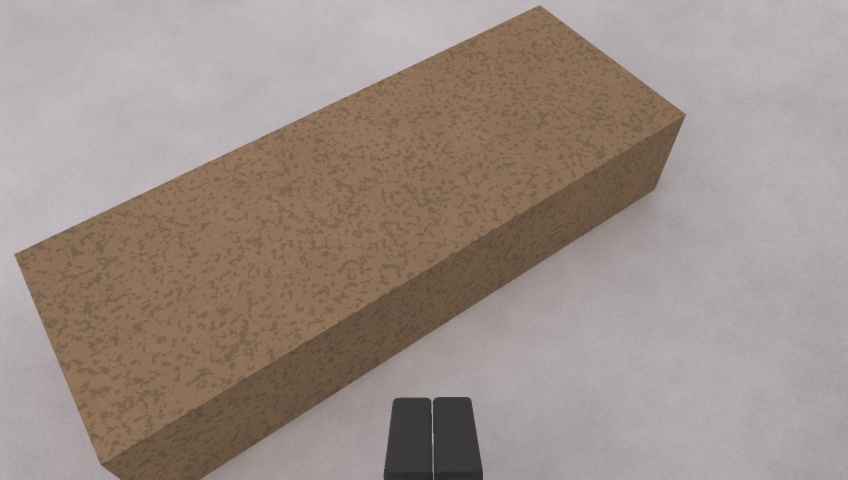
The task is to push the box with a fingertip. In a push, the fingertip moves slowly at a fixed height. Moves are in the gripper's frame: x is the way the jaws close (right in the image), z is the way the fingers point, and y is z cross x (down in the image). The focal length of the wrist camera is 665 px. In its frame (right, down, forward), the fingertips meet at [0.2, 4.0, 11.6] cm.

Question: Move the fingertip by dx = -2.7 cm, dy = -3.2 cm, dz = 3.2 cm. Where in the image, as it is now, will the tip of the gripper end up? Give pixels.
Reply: [301, 256]

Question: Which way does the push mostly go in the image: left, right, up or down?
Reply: up

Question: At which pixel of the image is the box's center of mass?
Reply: [377, 217]

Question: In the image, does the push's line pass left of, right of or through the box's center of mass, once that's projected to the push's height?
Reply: Left of it

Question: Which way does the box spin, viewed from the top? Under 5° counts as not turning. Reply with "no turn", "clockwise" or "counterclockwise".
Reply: clockwise
